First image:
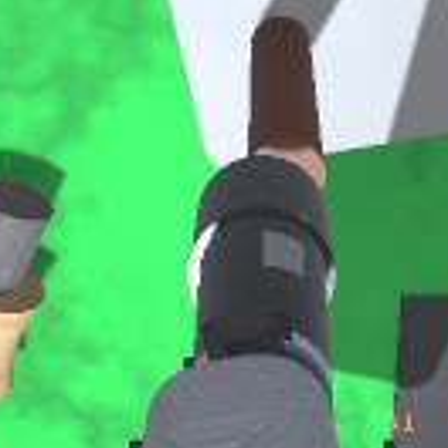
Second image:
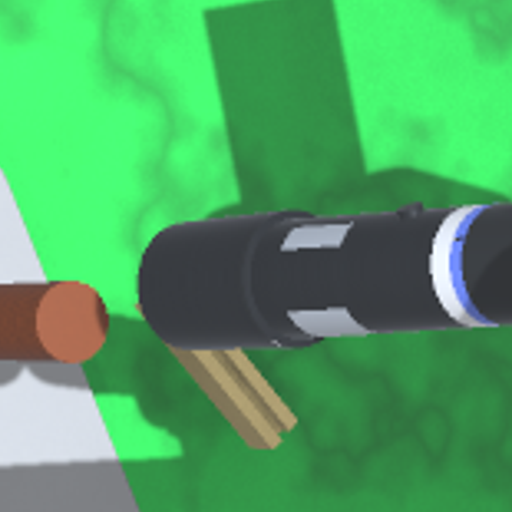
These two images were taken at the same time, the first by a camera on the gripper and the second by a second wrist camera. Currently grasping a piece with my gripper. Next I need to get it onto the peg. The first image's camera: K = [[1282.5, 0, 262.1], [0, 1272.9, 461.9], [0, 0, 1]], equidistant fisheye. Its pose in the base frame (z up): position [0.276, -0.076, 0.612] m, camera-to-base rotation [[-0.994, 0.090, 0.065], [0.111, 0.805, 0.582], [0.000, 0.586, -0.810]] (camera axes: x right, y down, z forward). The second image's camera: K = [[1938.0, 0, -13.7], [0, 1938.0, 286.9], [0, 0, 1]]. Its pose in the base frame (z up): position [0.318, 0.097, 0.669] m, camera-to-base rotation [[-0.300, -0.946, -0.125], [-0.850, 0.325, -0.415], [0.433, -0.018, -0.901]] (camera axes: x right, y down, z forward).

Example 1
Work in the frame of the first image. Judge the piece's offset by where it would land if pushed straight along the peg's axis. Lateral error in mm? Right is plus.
-3 mm
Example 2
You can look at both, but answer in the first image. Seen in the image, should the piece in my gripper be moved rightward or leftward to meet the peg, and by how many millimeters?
Rightward, 3 mm
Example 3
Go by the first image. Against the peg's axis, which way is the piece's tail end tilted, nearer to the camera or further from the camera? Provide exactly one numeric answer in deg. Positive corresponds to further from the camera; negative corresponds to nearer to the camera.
-6
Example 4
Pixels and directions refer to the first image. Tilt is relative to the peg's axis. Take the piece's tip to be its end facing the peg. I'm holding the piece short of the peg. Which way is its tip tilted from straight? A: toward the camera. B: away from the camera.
B
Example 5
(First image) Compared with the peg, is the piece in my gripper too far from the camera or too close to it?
It's too close to the camera.
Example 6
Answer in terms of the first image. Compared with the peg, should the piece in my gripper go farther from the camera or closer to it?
It should go farther from the camera.
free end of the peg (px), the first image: (286, 176)
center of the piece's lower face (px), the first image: (261, 215)
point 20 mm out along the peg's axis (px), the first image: (289, 242)
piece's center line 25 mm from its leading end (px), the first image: (261, 298)
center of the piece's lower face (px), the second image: (187, 286)
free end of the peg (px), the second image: (72, 321)
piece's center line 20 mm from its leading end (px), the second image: (303, 278)
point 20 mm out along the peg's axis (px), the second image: (155, 321)
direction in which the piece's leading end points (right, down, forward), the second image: [-0.52, 0.04, 0.85]
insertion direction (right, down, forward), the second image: [-0.43, 0.02, 0.90]
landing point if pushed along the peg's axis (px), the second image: (96, 289)
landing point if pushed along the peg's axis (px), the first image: (261, 146)
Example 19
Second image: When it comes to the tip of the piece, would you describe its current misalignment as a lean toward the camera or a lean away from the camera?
Toward
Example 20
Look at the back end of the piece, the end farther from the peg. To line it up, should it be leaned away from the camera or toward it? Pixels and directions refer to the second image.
Toward it
